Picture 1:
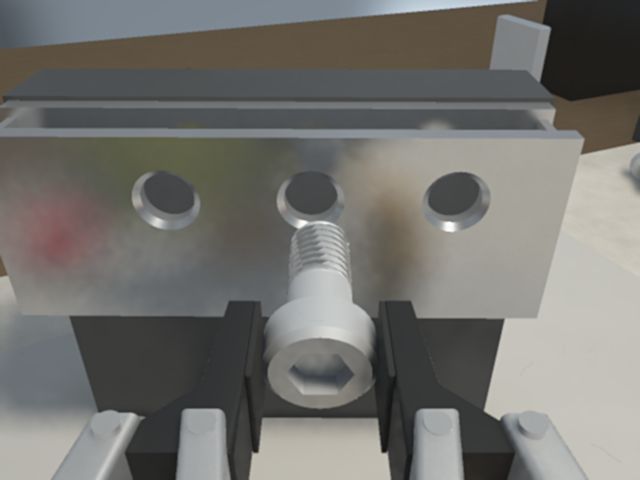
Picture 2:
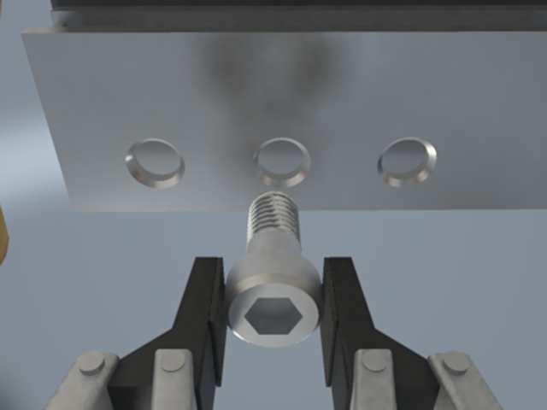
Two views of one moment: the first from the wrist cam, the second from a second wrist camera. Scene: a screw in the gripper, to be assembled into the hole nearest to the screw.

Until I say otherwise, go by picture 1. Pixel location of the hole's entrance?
(310, 201)

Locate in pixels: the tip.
(319, 243)

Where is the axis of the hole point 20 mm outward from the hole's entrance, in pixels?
(309, 235)

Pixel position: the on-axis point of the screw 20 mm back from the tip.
(319, 291)

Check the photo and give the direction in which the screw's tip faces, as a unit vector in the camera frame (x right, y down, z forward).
[0.00, -0.58, 0.81]

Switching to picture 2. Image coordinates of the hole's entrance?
(281, 163)

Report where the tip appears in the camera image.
(273, 210)

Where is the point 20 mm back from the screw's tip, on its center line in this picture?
(273, 249)

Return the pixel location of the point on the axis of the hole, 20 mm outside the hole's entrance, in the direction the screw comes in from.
(282, 195)

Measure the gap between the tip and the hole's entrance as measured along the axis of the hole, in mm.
27

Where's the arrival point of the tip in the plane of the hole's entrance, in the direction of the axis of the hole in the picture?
(273, 167)

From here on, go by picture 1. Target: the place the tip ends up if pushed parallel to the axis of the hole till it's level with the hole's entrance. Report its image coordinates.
(320, 197)

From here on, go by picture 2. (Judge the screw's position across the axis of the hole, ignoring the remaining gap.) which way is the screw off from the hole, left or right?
left

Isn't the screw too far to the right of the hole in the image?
No

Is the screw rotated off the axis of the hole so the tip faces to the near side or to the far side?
far side

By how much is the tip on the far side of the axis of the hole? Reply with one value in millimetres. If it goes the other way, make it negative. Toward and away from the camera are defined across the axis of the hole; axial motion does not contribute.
1

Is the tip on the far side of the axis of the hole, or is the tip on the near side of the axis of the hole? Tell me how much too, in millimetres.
1 mm to the far side

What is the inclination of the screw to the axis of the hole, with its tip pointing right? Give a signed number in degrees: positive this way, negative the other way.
1

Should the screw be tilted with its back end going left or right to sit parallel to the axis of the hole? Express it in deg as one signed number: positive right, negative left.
1

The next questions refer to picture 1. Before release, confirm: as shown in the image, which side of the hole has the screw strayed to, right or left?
Right
